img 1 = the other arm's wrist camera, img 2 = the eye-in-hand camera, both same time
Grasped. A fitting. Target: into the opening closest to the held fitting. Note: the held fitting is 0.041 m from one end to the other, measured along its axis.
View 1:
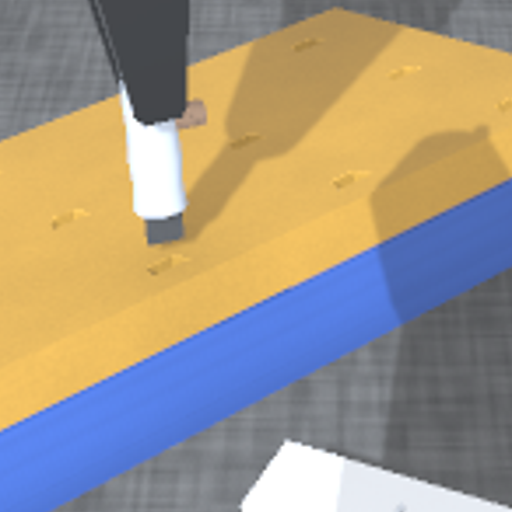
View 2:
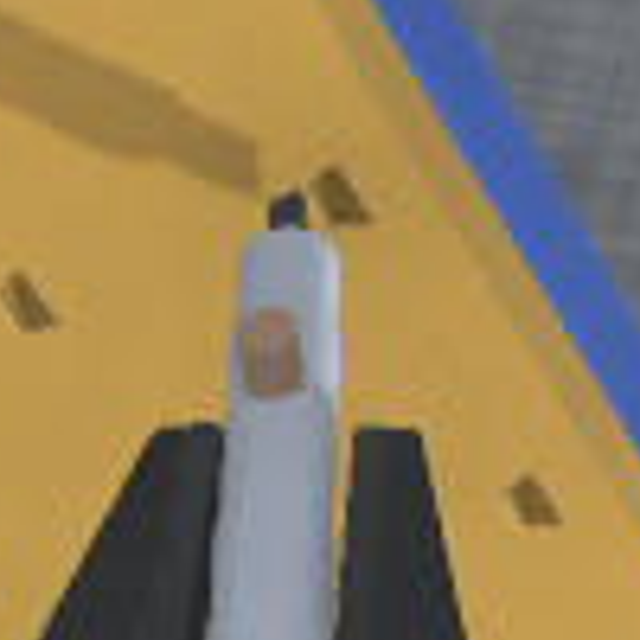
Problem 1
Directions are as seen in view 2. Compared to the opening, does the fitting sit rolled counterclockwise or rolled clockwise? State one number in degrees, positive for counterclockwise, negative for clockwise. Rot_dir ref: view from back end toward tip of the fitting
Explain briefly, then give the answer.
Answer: Across its tip, its midline runs from x=272, y=220 to x=308, y=216
Matched to the opening, that would run from x=274, y=224 to x=306, y=211
So it's rolled about 21° clockwise
Answer: -21
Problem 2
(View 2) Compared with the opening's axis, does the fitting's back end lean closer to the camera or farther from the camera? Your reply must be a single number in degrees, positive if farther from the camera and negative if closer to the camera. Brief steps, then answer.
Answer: If it were straight, the fitting would be seen about 44° from end-on
It's seen about 41° from end-on
Its back end leans 44 - 41 = 3° closer to the camera, so its tip points farther from the camera
Answer: -3
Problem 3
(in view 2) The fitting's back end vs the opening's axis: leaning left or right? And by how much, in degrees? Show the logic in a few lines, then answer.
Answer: Tip at x=290, y=218
30 mm back along its center line: x=273, y=578
If it were straight, that would be at x=229, y=594
The difference has a component of 41.5 px right
At about 17.45 px/mm, that's 41.5 / 17.45 = 2.4 mm
Its back end leans asin(2.4 / 30) = 5° that way, so its tip points left
Answer: Right, 5 degrees
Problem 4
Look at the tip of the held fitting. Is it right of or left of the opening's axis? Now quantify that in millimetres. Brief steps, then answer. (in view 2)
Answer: Tip at x=290, y=218, opening at x=334, y=201
Gap along the axis ≈ 2.6 mm
Pushed straight in, it lands at x=294, y=192
Its miss has a component of 41.0 px left
Scale that way ≈ 13.84 px/mm
Offset = 41.0 / 13.84 = 3.0 mm
Answer: Left, 3.0 mm
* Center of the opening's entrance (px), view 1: x=165, y=264
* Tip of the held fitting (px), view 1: x=163, y=238
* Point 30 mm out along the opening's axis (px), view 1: x=132, y=68
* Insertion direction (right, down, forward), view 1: [0.15, 0.96, 0.23]
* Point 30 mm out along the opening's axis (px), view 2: x=285, y=565
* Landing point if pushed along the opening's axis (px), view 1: x=166, y=254
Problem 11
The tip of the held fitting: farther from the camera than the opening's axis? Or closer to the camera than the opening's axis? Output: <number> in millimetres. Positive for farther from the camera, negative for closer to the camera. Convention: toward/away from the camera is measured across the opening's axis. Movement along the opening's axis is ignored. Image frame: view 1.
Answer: 3.0
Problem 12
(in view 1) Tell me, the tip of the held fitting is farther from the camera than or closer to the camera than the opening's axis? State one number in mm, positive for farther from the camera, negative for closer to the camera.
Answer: 3.0
